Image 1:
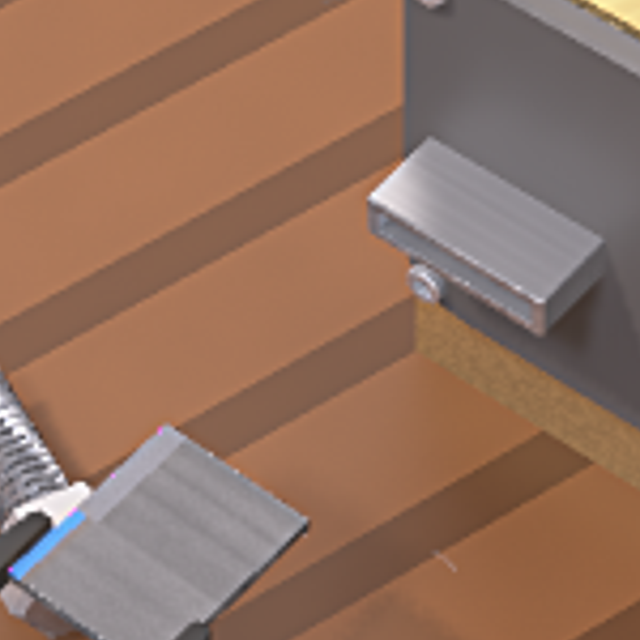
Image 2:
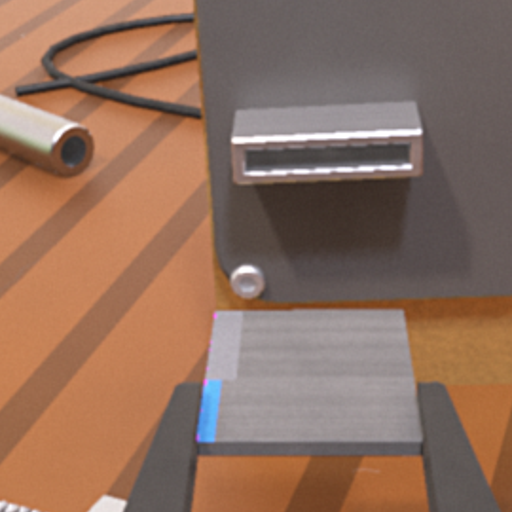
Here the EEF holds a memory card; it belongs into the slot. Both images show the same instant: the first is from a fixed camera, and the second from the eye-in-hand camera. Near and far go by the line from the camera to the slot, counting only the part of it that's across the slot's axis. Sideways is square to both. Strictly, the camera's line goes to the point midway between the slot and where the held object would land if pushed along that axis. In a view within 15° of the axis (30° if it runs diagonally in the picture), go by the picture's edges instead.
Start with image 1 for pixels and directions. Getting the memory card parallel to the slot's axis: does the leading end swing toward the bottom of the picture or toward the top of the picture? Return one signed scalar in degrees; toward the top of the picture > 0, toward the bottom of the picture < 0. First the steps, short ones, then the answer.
Leading end at (237, 475)
30 mm back along its center line: (88, 617)
If it were straight, that would be at (89, 622)
The difference has a component of 4.2 px toward the top of the picture
At about 7.92 px/mm, that's 4.2 / 7.92 = 0.5 mm
Its tail end leans asin(0.5 / 30) = 1° that way, so its leading end points toward the bottom of the picture
=> +1

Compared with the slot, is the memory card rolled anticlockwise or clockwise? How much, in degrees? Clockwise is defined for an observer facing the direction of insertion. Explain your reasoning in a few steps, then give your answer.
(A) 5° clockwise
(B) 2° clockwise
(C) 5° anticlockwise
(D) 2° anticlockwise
Across its leading end, its midline runs from (166, 427) to (309, 524)
Matched to the slot, that would run from (166, 429) to (309, 522)
So it's rolled about 2° clockwise
=> B

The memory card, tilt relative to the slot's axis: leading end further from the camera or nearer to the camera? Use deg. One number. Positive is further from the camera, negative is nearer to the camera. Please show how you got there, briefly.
If it were straight, the memory card would be seen about 63° from end-on
It's seen about 61° from end-on
Its tail end leans 63 - 61 = 2° nearer to the camera, so its leading end points further from the camera
=> +2

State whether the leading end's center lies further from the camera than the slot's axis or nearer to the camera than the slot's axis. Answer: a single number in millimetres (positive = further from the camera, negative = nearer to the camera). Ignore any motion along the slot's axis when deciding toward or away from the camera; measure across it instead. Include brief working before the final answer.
Image 1: leading end at (237, 475), slot at (452, 267)
Image 2: leading end at (308, 317), slot at (327, 158)
Let g be the gap along the axis, d the offset away from image 1's camera, and s the offset downward in image 1
s ≈ -0.5 mm
In image 1 it looks 39.3 mm out along the axis: 0.86 g + 0.5 d = 39.3
In image 2 it looks 20.0 mm out along the axis: 0.36 g + 0.83 d + 0.42 s = 20.0
Solving: g = 42.2 mm, d = 6.1 mm
=> +6.1

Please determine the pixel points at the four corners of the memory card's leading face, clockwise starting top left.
(167, 422), (309, 519), (309, 529), (166, 432)

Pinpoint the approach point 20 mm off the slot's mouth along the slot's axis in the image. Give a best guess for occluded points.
(360, 359)

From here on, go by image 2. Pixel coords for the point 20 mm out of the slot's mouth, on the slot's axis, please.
(329, 210)

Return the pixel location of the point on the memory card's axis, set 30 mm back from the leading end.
(309, 438)

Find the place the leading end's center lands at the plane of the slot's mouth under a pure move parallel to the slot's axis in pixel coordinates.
(308, 190)

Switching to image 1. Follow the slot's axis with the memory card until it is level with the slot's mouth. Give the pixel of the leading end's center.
(434, 280)

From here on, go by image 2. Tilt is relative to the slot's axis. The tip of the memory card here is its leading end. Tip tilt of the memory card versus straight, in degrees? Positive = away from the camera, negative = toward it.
+2°

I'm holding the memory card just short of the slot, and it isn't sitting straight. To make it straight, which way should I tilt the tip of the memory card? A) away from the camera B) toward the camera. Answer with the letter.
B
